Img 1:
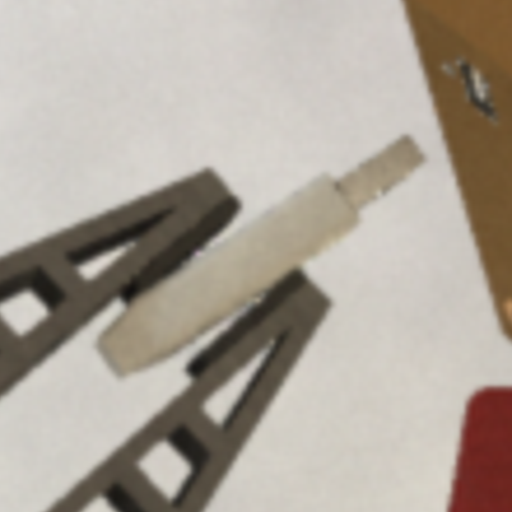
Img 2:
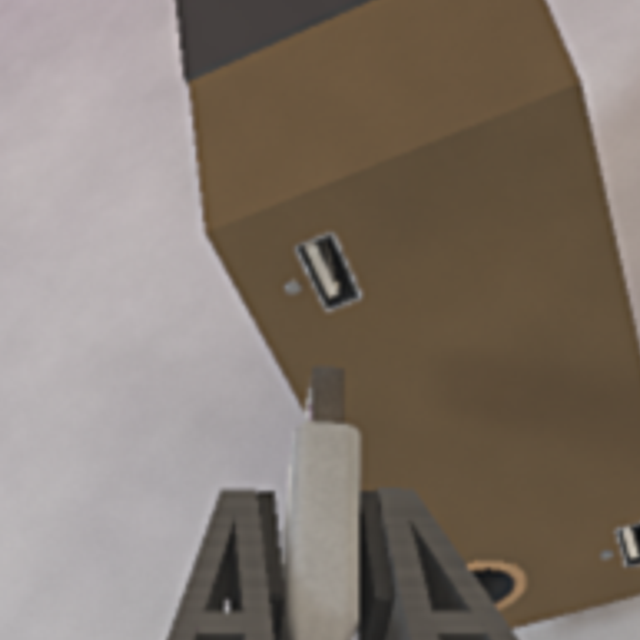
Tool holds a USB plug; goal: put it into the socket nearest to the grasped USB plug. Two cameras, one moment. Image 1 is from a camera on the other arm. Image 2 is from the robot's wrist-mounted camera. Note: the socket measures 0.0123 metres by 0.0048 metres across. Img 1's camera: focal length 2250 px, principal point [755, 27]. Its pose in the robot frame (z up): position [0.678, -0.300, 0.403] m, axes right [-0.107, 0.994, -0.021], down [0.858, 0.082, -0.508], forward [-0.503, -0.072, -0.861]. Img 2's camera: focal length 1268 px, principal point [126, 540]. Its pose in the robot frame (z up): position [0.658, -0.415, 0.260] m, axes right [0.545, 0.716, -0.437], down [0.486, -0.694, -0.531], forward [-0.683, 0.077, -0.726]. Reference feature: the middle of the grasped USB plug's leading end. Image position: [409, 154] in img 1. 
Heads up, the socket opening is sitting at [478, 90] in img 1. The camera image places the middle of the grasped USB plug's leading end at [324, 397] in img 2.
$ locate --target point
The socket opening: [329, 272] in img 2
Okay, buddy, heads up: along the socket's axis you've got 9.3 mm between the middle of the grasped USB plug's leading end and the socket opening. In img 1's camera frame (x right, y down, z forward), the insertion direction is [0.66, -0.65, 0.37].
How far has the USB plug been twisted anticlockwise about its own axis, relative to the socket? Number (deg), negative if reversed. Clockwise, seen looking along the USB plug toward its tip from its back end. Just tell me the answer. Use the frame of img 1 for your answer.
-25
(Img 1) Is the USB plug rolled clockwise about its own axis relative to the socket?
Yes
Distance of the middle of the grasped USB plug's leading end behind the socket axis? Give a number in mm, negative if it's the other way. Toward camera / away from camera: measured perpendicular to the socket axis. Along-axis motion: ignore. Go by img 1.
14
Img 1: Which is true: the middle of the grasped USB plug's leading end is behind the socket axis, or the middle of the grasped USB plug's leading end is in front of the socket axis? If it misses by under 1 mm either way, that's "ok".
Behind
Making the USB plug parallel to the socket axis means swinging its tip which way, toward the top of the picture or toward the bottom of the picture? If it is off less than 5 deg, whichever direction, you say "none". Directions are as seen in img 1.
Up
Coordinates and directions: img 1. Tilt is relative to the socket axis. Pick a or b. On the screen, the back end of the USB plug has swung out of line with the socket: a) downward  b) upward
b
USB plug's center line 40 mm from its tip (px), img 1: [159, 324]
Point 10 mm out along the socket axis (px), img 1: [424, 141]
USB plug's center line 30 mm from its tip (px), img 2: [318, 564]
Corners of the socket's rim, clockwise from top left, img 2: [297, 247], [331, 234], [360, 297], [327, 309]
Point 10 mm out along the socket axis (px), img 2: [339, 324]
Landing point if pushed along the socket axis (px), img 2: [315, 350]
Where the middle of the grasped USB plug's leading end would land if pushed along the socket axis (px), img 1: [457, 109]
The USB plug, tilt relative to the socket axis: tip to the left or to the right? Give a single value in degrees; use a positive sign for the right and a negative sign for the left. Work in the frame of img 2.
8
